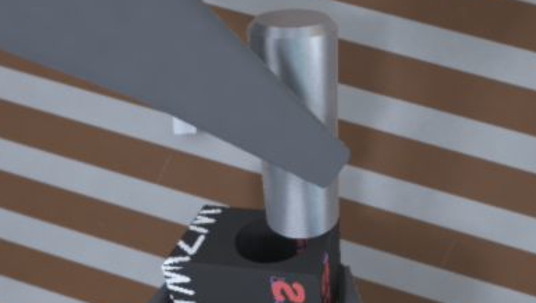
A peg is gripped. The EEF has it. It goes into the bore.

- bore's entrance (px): (272, 237)
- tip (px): (303, 220)
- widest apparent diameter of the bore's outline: 76 px
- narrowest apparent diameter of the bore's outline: 47 px
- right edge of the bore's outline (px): (309, 233)
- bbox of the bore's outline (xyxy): [234, 215, 309, 263]
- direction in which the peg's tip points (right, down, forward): [0.00, 0.84, 0.54]
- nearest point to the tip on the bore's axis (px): (269, 214)
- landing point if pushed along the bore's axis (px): (305, 244)
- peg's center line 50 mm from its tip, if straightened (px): (289, 67)
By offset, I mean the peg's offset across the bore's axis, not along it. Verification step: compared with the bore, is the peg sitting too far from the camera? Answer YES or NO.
NO
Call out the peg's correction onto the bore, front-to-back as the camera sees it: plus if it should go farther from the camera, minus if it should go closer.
+5.7 mm
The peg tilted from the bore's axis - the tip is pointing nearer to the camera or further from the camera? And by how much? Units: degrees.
0°
